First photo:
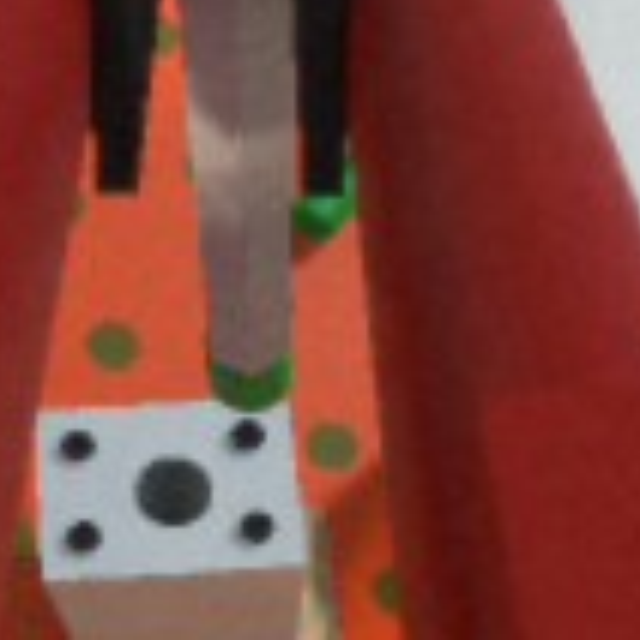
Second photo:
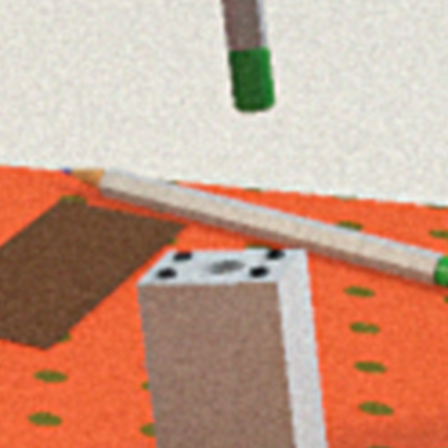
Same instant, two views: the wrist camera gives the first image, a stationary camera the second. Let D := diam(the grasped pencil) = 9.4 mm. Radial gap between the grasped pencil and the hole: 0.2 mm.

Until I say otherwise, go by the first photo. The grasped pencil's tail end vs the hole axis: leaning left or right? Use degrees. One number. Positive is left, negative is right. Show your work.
Leading end at (250, 377)
50 mm back along its center line: (242, 209)
If it were straight, that would be at (250, 215)
The difference has a component of 8.1 px left
At about 11.32 px/mm, that's 8.1 / 11.32 = 0.7 mm
Its tail end leans asin(0.7 / 50) = 1° that way, so its leading end points right
=> 1
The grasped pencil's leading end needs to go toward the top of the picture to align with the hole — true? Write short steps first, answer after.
Leading end at (250, 377), hole at (172, 491)
Gap along the axis ≈ 34.8 mm
Pushed straight in, it lands at (250, 455)
Its miss has a component of 38.0 px toward the top of the picture
Scale that way ≈ 7.13 px/mm
Offset = 38.0 / 7.13 = 5.3 mm
=> No
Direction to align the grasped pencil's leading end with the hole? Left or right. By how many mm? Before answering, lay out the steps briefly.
Leading end at (250, 377), hole at (172, 491)
Gap along the axis ≈ 34.8 mm
Pushed straight in, it lands at (250, 455)
Its miss has a component of 76.4 px right
Scale that way ≈ 8.03 px/mm
Offset = 76.4 / 8.03 = 9.5 mm
=> Left, 9.5 mm
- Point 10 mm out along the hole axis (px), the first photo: (170, 472)
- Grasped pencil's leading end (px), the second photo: (255, 109)
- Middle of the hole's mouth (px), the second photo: (223, 267)
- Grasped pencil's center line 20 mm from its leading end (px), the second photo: (244, 20)
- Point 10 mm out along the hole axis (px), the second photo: (218, 224)
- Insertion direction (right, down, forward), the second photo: [0.14, 0.95, 0.26]
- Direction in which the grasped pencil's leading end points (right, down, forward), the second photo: [0.15, 0.96, 0.25]
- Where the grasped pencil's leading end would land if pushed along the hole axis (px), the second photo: (272, 260)
